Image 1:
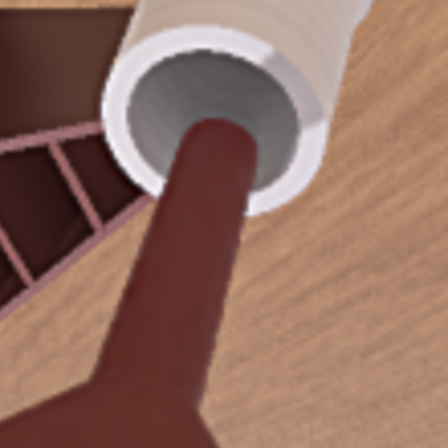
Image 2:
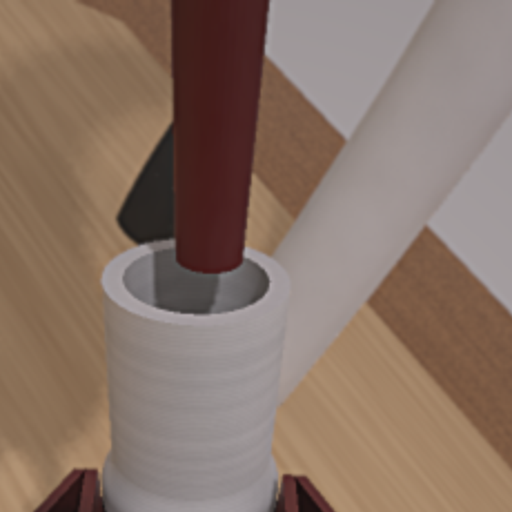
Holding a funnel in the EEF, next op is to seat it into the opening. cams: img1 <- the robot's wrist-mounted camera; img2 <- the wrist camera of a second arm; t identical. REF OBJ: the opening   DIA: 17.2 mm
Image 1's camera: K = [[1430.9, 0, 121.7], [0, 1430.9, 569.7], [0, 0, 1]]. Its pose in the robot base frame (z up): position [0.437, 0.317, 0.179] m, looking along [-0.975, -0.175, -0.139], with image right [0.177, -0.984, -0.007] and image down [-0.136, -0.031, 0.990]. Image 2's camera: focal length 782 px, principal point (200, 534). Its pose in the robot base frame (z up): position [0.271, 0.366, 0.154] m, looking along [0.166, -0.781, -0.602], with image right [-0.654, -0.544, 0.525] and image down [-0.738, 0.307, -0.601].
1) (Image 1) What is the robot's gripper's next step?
It's lined up and straight, so guide it straight in.
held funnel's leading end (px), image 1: (219, 152)
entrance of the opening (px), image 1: (212, 127)
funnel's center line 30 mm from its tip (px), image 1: (151, 374)
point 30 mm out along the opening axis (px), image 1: (143, 345)
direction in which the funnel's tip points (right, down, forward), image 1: [0.23, -0.80, 0.56]
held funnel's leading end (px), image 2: (209, 258)
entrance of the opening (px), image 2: (196, 278)
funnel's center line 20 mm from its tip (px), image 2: (217, 61)
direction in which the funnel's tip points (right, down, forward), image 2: [-0.03, 0.72, 0.69]
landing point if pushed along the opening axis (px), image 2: (208, 276)
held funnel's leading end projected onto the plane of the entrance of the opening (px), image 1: (223, 137)
